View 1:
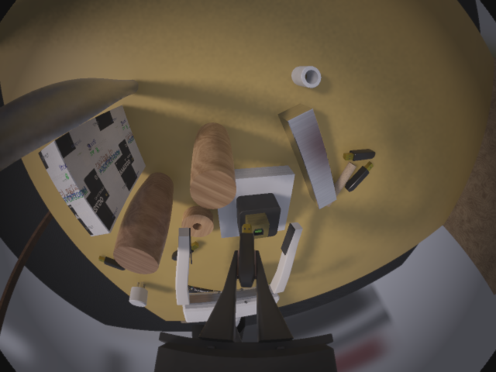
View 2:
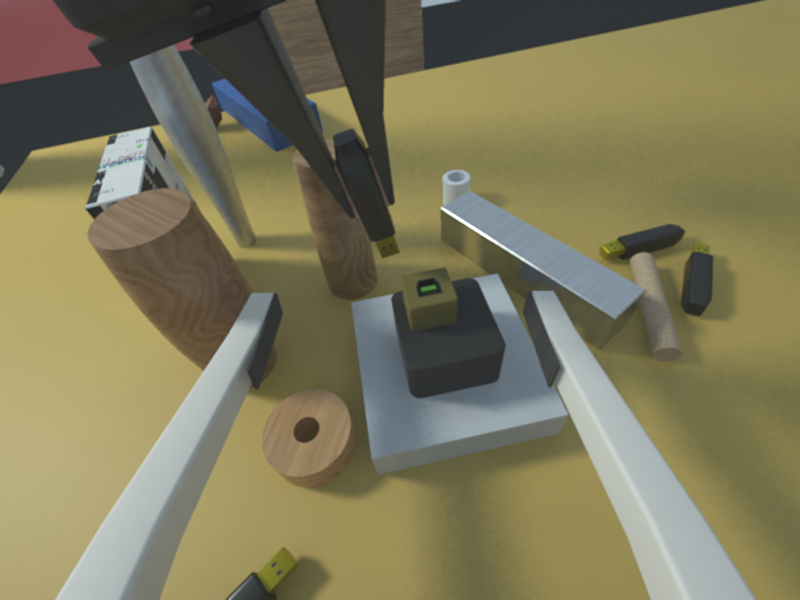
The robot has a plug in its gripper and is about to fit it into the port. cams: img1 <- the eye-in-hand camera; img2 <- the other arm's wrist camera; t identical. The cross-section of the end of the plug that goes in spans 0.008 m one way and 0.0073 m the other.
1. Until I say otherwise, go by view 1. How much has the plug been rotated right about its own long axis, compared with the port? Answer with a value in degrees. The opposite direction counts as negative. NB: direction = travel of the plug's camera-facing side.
0

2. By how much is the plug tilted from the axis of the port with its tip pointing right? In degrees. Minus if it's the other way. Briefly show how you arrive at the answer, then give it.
Tip at (247,226)
50 mm back along its center line: (246,280)
If it were straight, that would be at (259,279)
The difference has a component of 13.0 px left
At about 1.5 px/mm, that's 13.0 / 1.5 = 8.7 mm
Its tail end leans asin(8.7 / 50) = 10° that way, so its tip points right
Final answer: +10

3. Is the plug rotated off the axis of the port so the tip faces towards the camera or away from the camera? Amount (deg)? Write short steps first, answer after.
If it were straight, the plug would be seen about 47° from end-on
It's seen about 46° from end-on
Its tail end leans 47 - 46 = 1° towards the camera, so its tip points away from the camera
Final answer: away, 1 deg

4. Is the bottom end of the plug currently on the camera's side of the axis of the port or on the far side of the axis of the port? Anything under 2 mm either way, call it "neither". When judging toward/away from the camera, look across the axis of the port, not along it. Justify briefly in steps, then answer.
View 1: tip at (247,226), port at (258,232)
View 2: tip at (389,250), port at (428,286)
Let g be the gap along the axis, d the offset away from view 1's camera, and s the offset to the right in view 1
s ≈ -8.7 mm
In view 1 it looks -7.0 mm out along the axis: 0.76 g + 0.64 d + 0.02 s = -7.0
In view 2 it looks 16.6 mm out along the axis: 0.67 g - 0.68 d + 0.28 s = 16.6
Solving: g = 8.0 mm, d = -20.1 mm
Final answer: camera's side
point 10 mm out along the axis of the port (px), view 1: (260,240)
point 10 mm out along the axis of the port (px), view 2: (427,270)
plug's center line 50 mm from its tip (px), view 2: (348,146)
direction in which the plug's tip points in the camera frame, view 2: [0.26, 0.62, 0.74]
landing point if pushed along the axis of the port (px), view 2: (391,263)
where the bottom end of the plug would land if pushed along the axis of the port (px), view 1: (245,220)
